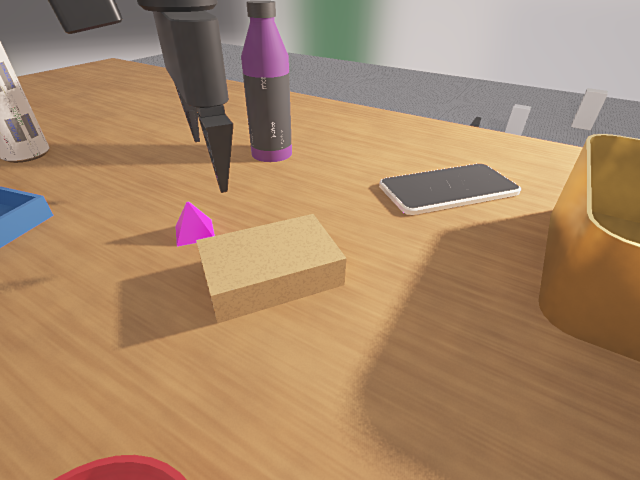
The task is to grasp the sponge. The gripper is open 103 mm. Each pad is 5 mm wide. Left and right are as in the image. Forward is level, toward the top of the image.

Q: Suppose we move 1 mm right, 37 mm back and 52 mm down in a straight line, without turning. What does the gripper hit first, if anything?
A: The sponge
